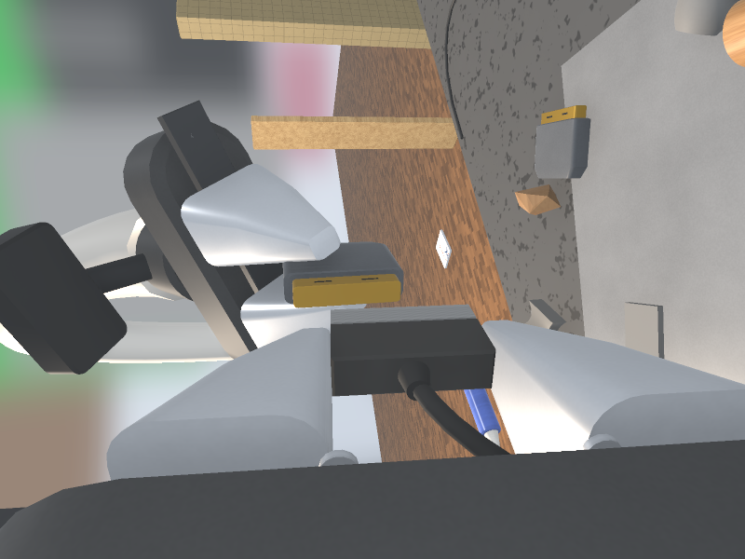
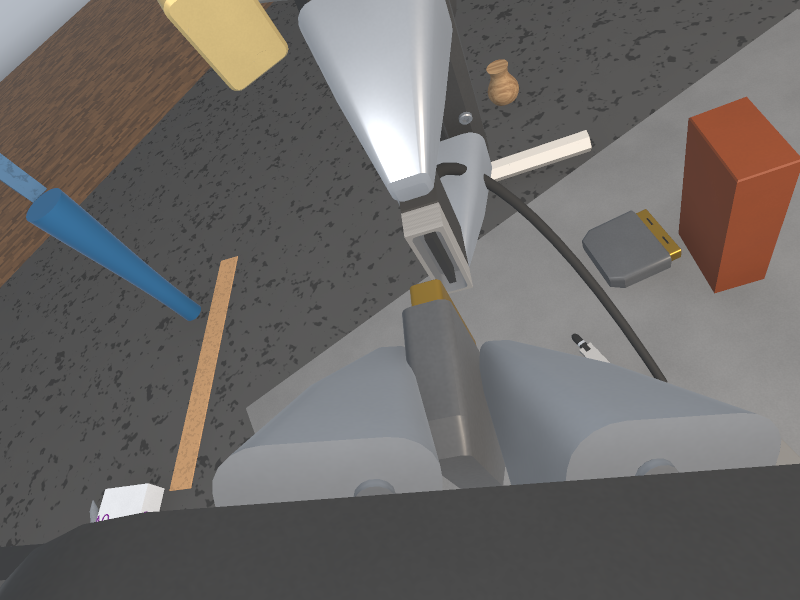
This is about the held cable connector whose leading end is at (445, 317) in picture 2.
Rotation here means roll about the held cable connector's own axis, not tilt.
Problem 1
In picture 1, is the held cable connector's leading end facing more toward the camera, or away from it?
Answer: toward
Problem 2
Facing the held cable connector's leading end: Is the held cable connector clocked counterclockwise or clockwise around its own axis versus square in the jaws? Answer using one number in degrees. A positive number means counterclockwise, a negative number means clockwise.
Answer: -22
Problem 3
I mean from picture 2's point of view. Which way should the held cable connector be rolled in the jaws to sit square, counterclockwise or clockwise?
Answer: clockwise
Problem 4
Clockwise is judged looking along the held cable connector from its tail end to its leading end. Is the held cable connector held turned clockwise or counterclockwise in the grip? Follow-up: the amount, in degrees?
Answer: counterclockwise, 22°
